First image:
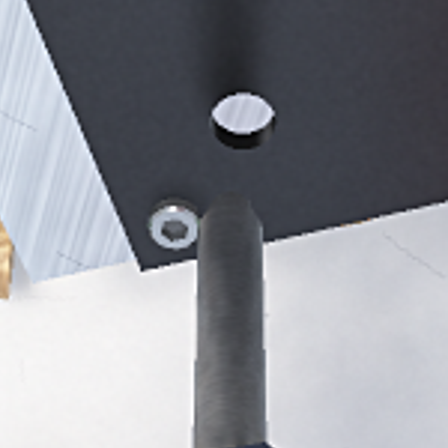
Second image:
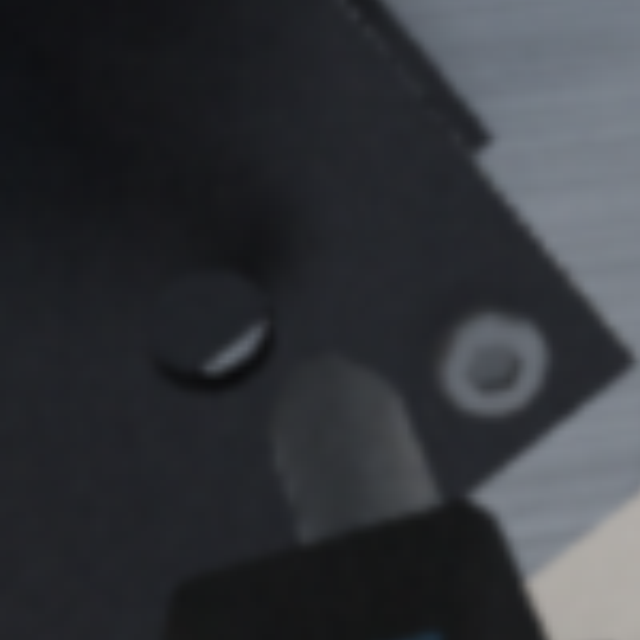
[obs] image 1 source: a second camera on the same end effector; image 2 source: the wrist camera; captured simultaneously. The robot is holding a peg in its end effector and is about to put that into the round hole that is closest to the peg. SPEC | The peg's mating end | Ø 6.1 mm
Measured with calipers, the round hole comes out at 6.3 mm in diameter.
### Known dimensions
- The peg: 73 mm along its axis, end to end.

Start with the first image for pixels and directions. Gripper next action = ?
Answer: Shift the peg 1 mm right and 4 mm towards the camera. Then guide it straight in.
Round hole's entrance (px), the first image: (243, 122)
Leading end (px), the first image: (230, 208)
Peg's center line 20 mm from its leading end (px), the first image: (230, 346)
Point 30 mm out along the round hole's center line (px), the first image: (244, 332)
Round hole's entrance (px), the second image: (210, 333)
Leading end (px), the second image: (324, 393)
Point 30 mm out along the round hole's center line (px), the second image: (323, 617)
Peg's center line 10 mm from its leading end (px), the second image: (359, 488)
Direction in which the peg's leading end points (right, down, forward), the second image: [-0.24, -0.42, 0.88]
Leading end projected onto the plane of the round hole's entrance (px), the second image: (293, 323)
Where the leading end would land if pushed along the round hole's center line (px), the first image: (230, 154)
